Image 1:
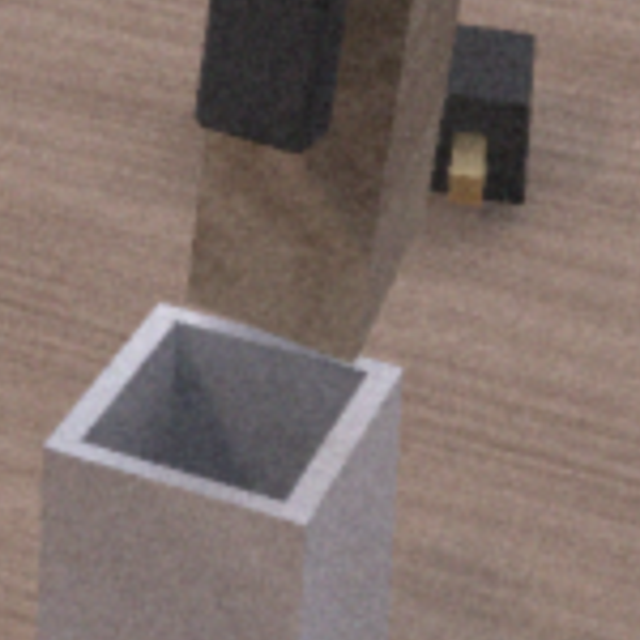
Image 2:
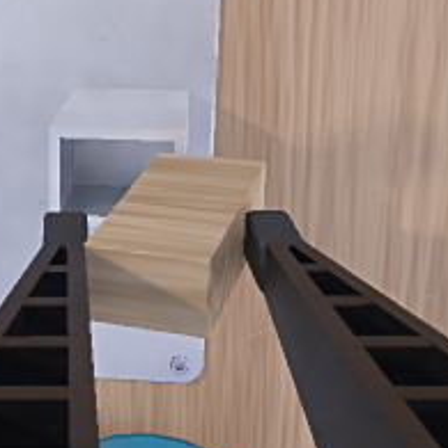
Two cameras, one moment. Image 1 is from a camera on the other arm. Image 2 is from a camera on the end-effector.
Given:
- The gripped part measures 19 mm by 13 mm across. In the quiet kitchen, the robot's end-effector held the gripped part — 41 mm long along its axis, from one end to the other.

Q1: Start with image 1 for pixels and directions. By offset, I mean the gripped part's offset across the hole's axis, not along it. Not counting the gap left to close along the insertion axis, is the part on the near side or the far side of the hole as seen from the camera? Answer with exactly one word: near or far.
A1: far
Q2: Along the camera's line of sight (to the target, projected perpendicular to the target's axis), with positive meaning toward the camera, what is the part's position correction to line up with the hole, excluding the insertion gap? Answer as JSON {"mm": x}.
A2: {"mm": 17}
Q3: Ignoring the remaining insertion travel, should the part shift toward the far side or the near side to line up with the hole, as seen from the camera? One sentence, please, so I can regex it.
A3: It should shift toward the near side.
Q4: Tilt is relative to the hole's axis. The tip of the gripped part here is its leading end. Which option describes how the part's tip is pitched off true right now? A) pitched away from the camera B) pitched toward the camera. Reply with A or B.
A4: A
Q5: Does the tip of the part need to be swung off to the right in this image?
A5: Yes.
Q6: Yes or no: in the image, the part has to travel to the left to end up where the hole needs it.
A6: Yes
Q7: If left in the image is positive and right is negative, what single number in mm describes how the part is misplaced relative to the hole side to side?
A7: -5 mm
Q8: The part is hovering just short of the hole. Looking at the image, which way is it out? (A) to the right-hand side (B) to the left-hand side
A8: A
